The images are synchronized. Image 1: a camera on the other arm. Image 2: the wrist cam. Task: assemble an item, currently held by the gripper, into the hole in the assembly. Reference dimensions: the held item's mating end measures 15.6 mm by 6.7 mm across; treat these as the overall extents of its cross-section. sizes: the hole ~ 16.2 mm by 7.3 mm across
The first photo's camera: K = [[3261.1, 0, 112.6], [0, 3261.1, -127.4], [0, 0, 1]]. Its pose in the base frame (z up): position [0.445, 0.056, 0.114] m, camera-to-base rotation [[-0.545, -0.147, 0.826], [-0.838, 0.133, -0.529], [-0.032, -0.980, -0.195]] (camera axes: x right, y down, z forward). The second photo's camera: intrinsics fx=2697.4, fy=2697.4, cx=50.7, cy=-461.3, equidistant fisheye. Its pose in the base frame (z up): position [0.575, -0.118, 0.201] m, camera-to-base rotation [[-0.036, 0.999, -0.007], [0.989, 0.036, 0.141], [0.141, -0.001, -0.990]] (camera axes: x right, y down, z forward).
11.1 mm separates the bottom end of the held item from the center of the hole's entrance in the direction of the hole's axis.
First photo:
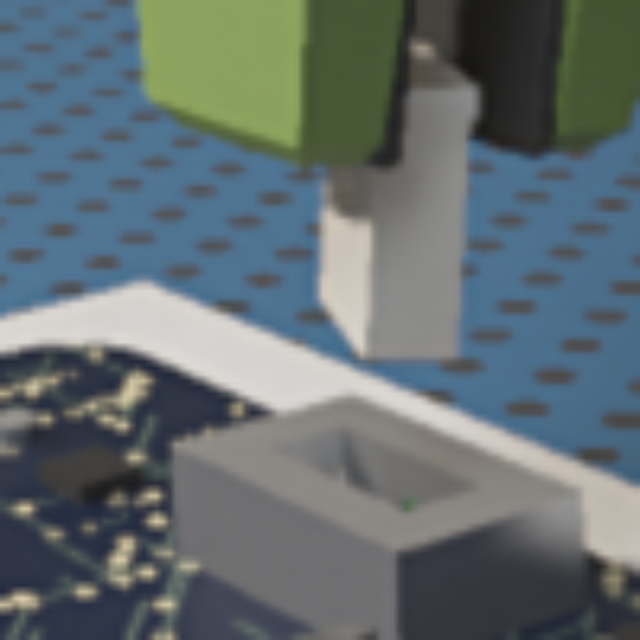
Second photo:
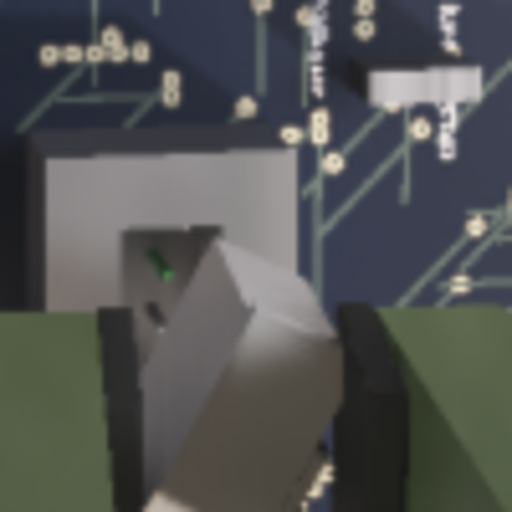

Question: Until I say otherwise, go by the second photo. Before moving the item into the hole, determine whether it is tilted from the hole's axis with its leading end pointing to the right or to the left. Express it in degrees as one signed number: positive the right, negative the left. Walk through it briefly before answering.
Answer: Leading end at [203, 359]
20 mm back along its center line: [241, 459]
If it were straight, that would be at [270, 457]
The difference has a component of 28.3 px to the left
At about 16.8 px/mm, that's 28.3 / 16.8 = 1.7 mm
Its back end leans asin(1.7 / 20) = 5° that way, so its leading end points to the right
Final answer: 5
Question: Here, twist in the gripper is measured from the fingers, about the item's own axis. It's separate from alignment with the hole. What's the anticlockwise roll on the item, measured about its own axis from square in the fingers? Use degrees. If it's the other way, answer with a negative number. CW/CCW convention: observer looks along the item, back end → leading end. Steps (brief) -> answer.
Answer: Across its leading end, its midline runs from [148, 459] to [259, 256]
Square in the fingers, that would run from [202, 469] to [204, 245]
So it's rolled about 27° clockwise
Final answer: -27
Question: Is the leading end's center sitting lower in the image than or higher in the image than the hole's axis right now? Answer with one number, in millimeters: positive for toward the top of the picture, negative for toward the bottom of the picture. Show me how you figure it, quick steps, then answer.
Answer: Leading end at [203, 359], hole at [171, 338]
Gap along the axis ≈ 11.1 mm
Pushed straight in, it lands at [172, 312]
Its miss has a component of 25.9 px toward the top of the picture
Scale that way ≈ 13.63 px/mm
Offset = 25.9 / 13.63 = 1.9 mm
Final answer: 1.9
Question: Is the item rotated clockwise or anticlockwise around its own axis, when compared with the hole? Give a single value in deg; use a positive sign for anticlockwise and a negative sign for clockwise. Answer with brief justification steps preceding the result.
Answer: Across its leading end, its midline runs from [148, 459] to [259, 256]
Matched to the hole, that would run from [202, 469] to [204, 245]
So it's rolled about 27° clockwise
Final answer: -27
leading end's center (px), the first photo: [386, 331]
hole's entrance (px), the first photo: [373, 467]
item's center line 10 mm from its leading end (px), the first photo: [393, 198]
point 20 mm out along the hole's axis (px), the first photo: [368, 209]
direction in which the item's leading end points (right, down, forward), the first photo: [-0.04, 0.99, 0.15]
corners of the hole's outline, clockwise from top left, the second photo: [119, 229], [223, 224], [221, 444], [118, 450]
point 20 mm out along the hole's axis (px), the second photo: [229, 428]
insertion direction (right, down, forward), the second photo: [-0.14, 0.00, 0.99]
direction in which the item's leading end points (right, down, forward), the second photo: [-0.06, 0.00, 1.00]
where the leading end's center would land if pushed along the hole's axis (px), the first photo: [388, 474]
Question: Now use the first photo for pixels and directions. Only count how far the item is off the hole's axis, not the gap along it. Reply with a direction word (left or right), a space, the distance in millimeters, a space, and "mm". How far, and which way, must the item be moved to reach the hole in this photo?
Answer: left 1.1 mm
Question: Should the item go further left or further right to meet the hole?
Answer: left
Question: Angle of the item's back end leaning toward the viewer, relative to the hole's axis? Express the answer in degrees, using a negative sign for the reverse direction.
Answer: -3
